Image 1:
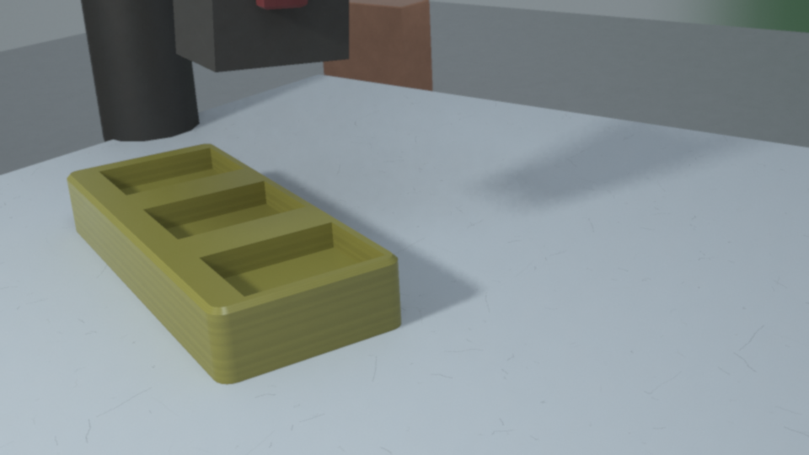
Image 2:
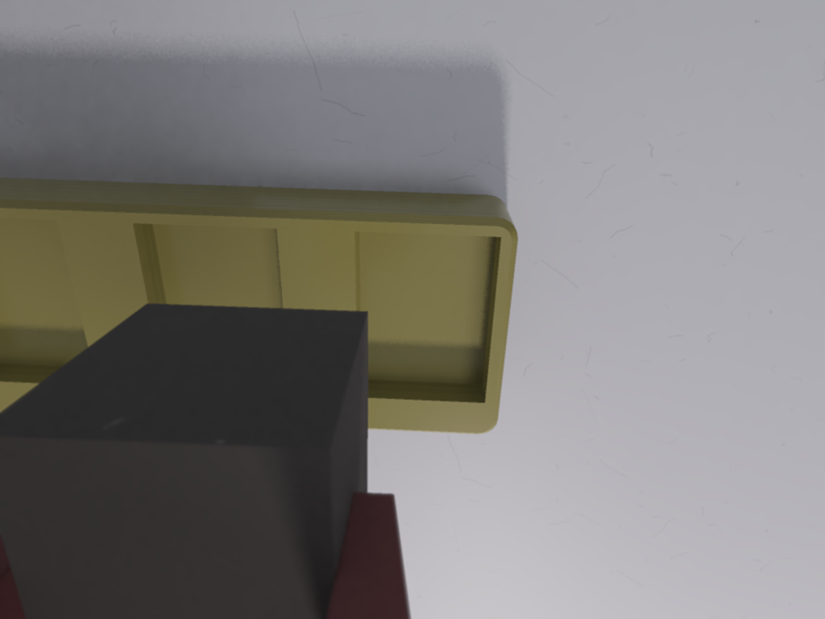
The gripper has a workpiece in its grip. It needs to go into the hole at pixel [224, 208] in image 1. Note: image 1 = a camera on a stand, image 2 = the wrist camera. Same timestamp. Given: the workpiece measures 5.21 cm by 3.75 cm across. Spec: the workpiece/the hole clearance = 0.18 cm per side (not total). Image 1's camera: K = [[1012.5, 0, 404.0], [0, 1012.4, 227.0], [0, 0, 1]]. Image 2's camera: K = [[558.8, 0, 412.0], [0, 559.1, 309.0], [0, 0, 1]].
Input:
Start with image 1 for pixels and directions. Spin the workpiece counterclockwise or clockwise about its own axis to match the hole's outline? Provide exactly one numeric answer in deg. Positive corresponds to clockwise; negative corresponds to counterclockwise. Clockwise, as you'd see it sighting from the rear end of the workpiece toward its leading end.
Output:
0
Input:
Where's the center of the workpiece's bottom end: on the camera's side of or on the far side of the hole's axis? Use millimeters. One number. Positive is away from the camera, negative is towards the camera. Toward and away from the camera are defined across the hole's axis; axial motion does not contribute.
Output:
-29.2
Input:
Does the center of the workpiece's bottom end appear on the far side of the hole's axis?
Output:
no
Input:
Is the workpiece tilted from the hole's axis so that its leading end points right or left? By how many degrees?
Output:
left, 4 degrees
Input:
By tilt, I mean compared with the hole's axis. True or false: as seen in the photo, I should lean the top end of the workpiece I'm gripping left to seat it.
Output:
True
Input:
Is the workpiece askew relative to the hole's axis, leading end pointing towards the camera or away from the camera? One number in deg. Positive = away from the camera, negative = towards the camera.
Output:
-1
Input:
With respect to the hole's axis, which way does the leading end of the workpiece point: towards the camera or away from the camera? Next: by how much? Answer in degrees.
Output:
towards, 1 degree
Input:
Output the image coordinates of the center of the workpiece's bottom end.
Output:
(262, 56)
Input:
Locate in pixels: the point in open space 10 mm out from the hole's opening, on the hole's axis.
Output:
(221, 185)
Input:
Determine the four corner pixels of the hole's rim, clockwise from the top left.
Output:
(142, 209), (264, 180), (306, 206), (177, 239)
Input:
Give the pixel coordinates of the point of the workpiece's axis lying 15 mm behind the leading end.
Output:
(261, 15)
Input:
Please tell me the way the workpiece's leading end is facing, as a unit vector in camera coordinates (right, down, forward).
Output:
[-0.02, 0.94, 0.35]
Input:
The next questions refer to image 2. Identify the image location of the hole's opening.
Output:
(216, 314)
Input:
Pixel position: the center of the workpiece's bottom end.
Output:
(267, 437)
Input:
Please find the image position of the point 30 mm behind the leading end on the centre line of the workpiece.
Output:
(208, 564)
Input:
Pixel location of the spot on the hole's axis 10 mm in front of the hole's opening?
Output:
(204, 329)
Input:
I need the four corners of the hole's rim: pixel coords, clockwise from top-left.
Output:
(132, 223), (276, 228), (289, 394), (164, 388)
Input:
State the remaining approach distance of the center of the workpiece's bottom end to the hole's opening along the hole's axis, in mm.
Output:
68.1 mm
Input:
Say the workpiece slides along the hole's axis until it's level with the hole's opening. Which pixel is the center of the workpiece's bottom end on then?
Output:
(330, 292)
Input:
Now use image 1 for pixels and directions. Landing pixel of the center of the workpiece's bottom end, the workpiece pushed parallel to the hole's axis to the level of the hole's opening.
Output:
(279, 227)
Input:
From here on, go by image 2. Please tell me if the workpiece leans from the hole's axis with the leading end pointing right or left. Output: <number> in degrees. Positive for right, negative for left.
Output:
-1
